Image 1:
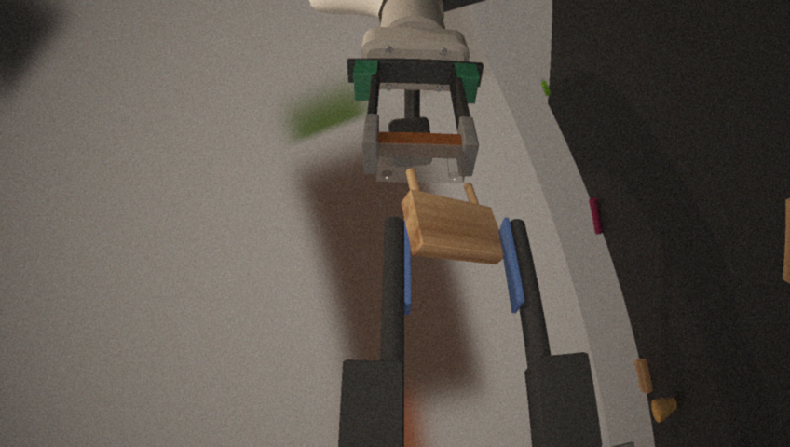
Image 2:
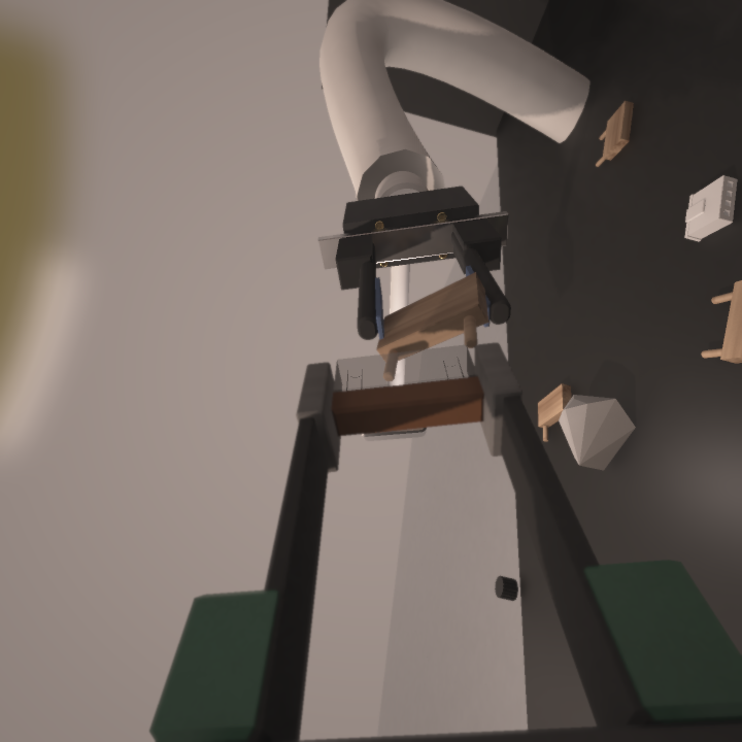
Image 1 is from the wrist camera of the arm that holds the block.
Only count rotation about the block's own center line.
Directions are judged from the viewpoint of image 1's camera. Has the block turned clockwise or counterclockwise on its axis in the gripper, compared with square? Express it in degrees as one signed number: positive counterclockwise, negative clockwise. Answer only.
-26
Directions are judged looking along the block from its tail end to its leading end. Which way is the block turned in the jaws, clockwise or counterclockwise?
clockwise
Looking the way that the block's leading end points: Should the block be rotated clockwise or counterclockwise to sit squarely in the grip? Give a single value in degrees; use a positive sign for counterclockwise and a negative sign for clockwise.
26
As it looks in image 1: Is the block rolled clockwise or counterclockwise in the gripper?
clockwise
